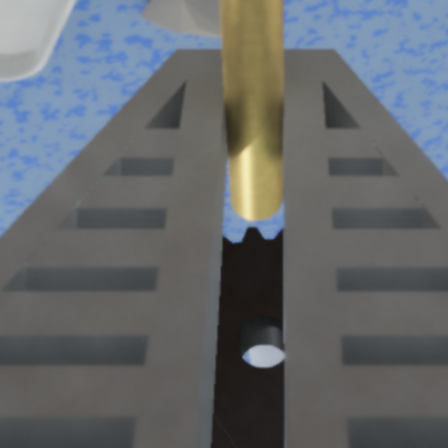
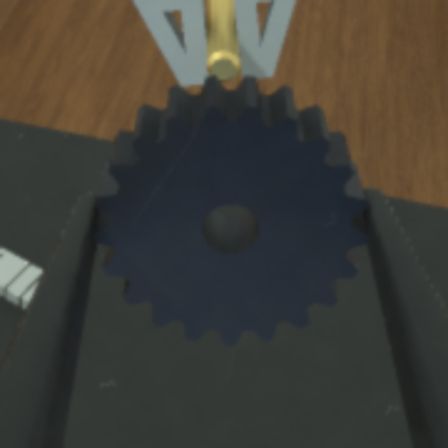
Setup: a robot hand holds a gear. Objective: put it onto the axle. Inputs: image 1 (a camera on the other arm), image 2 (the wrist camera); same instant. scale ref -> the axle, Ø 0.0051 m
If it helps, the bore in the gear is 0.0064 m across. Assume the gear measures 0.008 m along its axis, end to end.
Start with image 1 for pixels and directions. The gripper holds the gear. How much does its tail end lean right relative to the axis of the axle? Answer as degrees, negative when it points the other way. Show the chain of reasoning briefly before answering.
Leading end at [263, 340]
10 mm back along its center line: [264, 377]
If it were straight, that would be at [264, 377]
The difference has a component of 0.2 px left
At about 7.88 px/mm, that's 0.2 / 7.88 = 0.0 mm
Its tail end leans asin(0.0 / 10) = 0° that way
So: 0

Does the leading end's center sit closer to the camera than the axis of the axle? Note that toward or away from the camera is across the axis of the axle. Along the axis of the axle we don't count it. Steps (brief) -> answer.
Image 1: leading end at [263, 340], axle at [256, 201]
Image 2: leading end at [230, 192], axle at [223, 68]
Let g be the gap along the axis, d the offset away from image 1's camera, and s the offset to the right in image 1
s ≈ 0.4 mm
In image 1 it looks 16.2 mm out along the axis: 0.55 g - 0.84 d = 16.2
In image 2 it looks 14.8 mm out along the axis: 0.43 g + 0.9 d - 0.05 s = 14.8
Solving: g = 31.6 mm, d = 1.4 mm
So: no
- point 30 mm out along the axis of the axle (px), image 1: [260, 345]
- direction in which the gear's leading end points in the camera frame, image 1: [0.00, -0.73, -0.69]
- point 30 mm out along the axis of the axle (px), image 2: [225, 176]
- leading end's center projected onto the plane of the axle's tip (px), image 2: [226, 76]
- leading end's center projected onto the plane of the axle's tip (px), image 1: [260, 190]
